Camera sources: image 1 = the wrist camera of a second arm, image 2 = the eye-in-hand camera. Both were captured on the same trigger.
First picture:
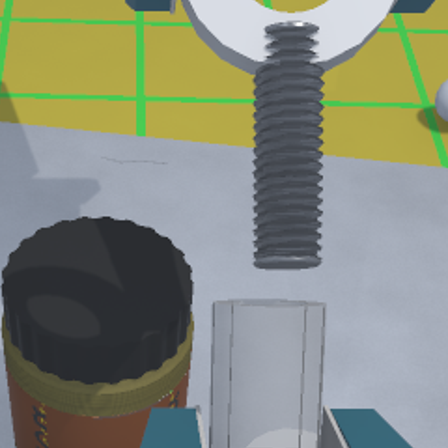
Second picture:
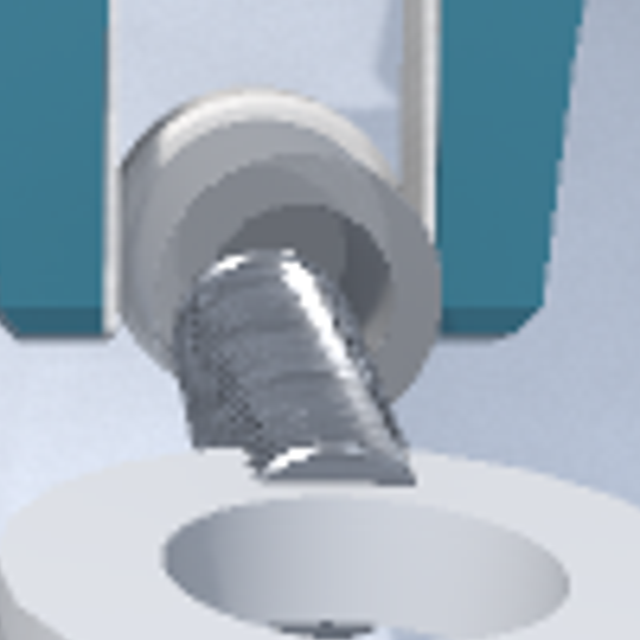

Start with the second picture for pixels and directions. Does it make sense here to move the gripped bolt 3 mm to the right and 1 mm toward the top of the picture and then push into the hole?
No. Swing the gripped bolt's rear end 9° toward the top of the picture, pivoting on its leading end. Then make that move, and push it straight in.

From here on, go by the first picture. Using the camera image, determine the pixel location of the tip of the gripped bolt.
x=287, y=265

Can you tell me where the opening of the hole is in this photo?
x=269, y=302

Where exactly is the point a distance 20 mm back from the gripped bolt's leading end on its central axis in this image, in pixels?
x=288, y=120

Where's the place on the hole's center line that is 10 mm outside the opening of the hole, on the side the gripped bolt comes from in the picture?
x=271, y=229

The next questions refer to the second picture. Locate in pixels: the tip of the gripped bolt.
x=261, y=335

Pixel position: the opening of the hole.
x=298, y=299

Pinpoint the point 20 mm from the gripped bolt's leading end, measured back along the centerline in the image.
x=301, y=459

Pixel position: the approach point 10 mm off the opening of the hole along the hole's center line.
x=318, y=325

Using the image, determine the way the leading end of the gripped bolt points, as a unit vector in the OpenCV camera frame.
[-0.01, -0.42, 0.91]

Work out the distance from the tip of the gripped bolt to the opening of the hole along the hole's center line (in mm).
5

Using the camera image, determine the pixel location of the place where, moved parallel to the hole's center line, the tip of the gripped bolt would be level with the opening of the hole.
x=252, y=322

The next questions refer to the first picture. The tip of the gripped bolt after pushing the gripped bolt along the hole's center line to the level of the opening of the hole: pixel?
x=285, y=302

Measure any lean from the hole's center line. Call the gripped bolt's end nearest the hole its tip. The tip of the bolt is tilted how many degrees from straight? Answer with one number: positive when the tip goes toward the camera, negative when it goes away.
+9°

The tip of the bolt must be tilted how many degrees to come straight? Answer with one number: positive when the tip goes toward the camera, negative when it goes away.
-9°
